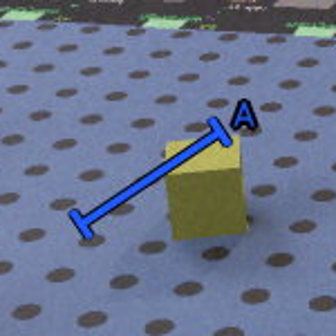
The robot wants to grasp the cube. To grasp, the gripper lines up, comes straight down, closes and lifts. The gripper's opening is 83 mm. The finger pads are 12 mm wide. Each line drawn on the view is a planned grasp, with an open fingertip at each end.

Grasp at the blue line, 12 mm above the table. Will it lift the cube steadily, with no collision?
No
